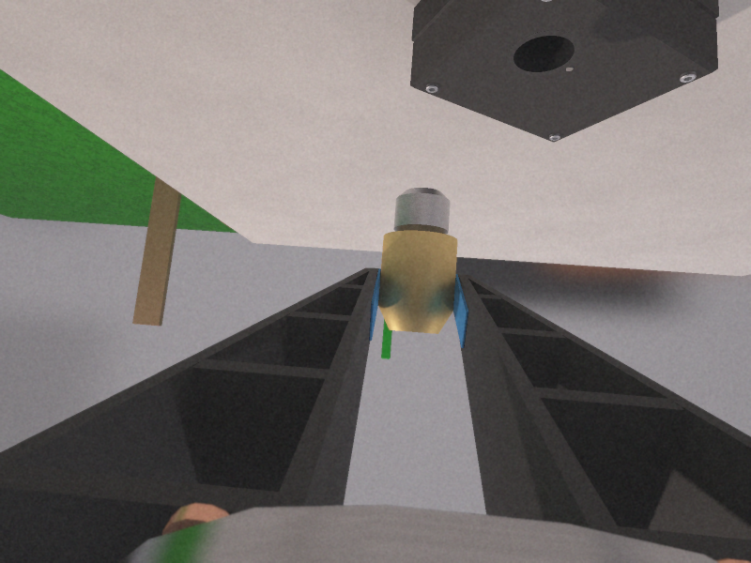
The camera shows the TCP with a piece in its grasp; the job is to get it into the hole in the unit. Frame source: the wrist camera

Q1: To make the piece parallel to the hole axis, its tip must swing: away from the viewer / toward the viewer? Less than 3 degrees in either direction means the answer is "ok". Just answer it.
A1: ok
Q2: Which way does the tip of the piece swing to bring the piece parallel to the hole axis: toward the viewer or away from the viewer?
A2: away
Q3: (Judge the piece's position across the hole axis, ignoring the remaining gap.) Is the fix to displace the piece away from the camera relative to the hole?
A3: No
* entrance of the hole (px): (543, 54)
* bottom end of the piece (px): (423, 193)
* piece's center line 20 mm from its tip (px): (418, 258)
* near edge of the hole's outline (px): (548, 35)
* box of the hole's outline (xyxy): [513, 35, 574, 72]
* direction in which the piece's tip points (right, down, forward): [0.08, -0.99, 0.11]
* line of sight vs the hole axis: 56 degrees
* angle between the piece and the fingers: 64 degrees
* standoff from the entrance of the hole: 41.7 mm
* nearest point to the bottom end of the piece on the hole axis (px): (539, 190)
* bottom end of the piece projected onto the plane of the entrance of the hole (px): (432, 67)
